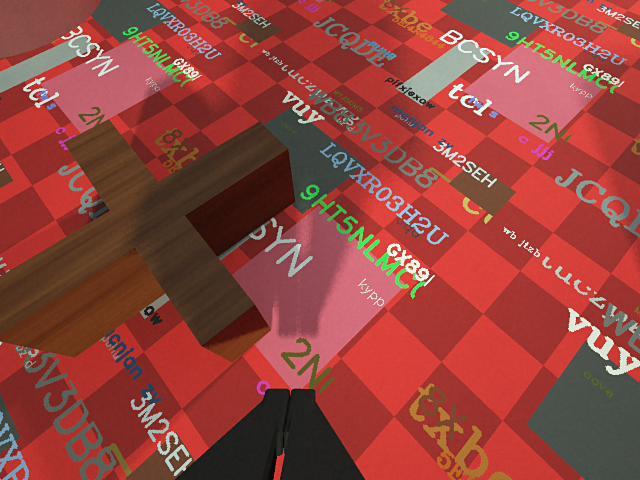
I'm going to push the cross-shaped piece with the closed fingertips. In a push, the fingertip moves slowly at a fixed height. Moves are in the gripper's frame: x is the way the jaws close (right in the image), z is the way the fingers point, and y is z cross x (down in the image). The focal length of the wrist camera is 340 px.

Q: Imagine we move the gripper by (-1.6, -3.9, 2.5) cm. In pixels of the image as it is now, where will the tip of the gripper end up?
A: (251, 260)

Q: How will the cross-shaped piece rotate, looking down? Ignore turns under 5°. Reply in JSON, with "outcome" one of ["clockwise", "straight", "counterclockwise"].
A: {"outcome": "counterclockwise"}
